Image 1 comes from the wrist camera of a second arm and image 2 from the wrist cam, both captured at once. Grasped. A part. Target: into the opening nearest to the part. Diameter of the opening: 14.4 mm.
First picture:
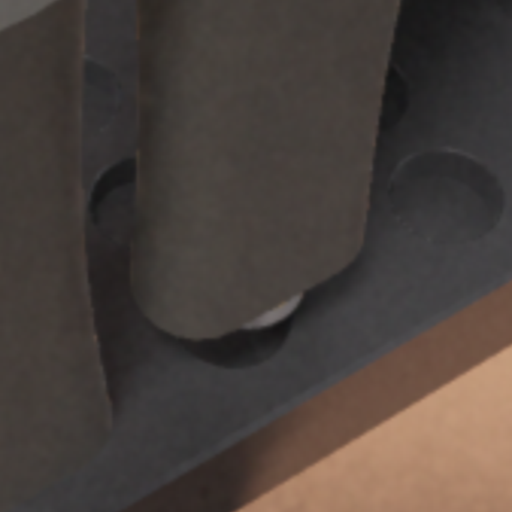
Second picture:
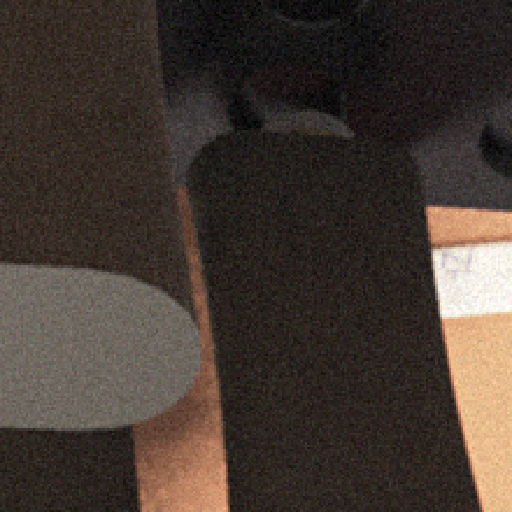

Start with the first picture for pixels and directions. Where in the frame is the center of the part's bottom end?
[245, 280]
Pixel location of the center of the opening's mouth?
[232, 314]
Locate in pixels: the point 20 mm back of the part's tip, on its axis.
[255, 171]
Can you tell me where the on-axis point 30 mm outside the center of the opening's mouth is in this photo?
[250, 162]
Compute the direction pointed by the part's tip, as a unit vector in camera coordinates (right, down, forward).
[0.02, 0.45, 0.89]
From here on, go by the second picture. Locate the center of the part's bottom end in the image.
[301, 155]
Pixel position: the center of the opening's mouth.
[287, 113]
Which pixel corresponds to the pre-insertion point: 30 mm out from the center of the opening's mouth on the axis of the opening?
[310, 296]
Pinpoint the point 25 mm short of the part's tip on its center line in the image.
[324, 307]
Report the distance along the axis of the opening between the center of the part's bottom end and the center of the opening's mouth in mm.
7.1 mm
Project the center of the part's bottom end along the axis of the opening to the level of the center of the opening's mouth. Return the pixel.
[296, 115]
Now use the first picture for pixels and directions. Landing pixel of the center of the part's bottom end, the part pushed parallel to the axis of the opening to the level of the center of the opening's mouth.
[241, 311]
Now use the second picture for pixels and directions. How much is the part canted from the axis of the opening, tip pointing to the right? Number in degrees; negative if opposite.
-1
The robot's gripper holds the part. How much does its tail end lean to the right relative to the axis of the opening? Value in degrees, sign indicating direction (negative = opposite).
+1
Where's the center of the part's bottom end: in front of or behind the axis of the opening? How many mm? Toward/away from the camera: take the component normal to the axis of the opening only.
0.6 mm behind
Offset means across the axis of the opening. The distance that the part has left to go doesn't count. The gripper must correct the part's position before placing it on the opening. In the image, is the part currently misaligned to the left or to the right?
To the right
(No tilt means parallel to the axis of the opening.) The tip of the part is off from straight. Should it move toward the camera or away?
toward
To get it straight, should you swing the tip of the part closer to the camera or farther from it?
closer
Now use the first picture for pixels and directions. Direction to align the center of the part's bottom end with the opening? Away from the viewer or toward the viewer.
toward
